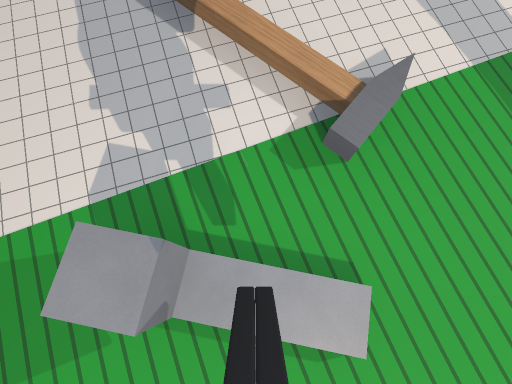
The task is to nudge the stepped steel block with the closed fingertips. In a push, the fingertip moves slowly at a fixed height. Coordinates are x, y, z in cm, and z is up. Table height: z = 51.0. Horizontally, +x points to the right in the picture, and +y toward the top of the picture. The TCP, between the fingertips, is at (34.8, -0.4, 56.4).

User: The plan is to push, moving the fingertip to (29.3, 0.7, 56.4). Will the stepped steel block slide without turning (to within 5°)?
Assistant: Yes
